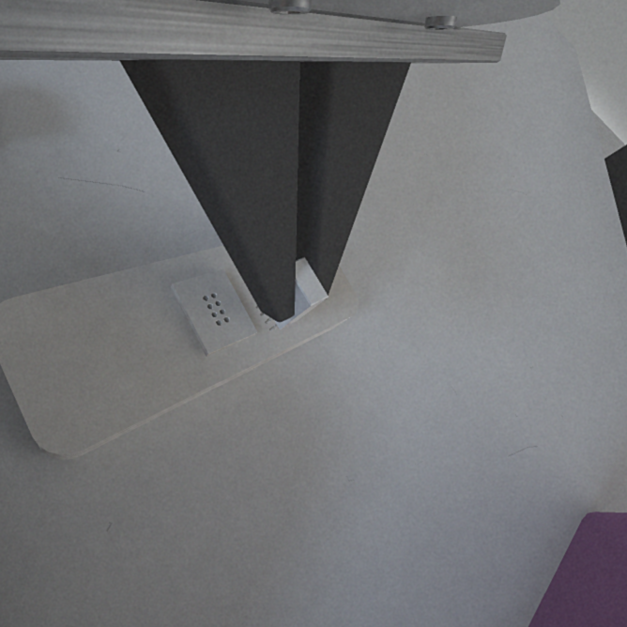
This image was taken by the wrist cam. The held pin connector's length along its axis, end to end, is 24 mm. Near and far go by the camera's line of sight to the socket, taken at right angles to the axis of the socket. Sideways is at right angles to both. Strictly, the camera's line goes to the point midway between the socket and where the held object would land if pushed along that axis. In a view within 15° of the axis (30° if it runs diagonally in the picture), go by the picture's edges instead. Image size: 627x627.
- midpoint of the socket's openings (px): (216, 308)
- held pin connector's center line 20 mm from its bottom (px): (300, 287)
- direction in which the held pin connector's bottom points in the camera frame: [-0.45, 0.34, 0.82]
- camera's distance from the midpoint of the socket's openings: 10.4 cm
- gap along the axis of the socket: 1 mm
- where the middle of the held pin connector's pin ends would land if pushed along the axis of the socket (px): (265, 318)
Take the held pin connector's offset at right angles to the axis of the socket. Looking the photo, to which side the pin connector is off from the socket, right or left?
Right
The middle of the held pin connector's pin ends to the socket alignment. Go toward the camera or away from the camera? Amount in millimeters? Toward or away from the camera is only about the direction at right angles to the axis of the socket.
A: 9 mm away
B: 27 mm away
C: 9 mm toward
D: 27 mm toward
C
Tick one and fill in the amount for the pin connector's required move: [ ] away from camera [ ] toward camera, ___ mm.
Toward camera, 9 mm
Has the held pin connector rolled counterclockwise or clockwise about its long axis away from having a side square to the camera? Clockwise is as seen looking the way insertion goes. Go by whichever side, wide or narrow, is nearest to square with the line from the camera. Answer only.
clockwise
